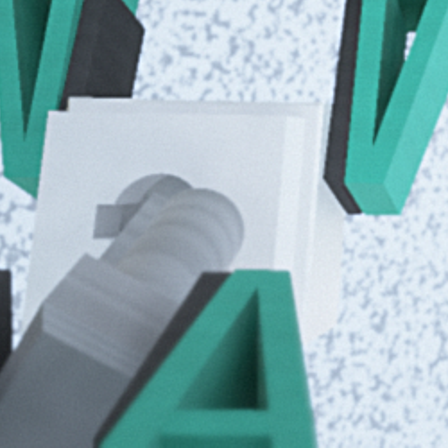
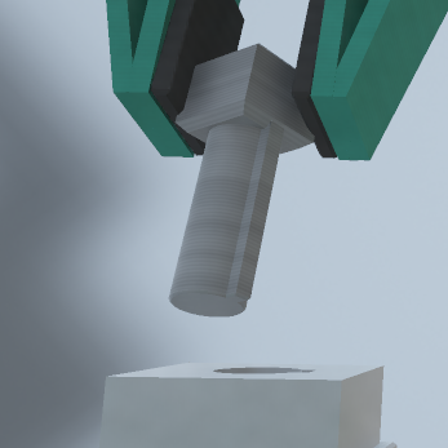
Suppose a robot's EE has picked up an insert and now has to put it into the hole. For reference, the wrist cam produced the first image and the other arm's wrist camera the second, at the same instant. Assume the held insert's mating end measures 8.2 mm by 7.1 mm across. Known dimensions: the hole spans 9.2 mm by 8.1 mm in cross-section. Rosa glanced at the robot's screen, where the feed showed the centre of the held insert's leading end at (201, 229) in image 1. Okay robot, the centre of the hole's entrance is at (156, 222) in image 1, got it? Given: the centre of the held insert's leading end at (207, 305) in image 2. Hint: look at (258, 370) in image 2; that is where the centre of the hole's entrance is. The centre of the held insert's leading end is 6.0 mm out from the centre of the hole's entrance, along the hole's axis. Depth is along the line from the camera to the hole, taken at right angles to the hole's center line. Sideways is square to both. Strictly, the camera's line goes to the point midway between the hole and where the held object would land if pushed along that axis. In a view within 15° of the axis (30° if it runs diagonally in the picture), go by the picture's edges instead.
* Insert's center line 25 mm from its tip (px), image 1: (82, 396)
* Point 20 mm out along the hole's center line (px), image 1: (68, 234)
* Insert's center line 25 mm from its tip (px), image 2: (255, 87)
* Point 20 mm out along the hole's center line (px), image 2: (273, 162)
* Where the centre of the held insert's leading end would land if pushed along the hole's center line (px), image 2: (202, 369)
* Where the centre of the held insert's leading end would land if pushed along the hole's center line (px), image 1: (220, 225)
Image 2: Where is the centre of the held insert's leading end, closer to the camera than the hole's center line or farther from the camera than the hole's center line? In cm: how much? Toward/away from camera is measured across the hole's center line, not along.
Farther, 0.19 cm
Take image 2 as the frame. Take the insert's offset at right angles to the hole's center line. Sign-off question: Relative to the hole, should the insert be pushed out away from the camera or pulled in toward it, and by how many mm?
In toward the camera, 1.9 mm
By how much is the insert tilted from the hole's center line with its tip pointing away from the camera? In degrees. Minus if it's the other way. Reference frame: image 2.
-19.9
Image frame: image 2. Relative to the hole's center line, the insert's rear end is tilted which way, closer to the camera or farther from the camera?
Farther
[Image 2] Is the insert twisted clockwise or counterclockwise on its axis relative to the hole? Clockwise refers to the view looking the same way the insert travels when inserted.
Clockwise
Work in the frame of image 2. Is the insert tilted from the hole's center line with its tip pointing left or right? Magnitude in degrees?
Left, 6.6°
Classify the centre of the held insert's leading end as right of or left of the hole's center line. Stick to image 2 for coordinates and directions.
Left
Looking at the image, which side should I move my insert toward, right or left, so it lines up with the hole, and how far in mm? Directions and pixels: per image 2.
Right, 5.0 mm
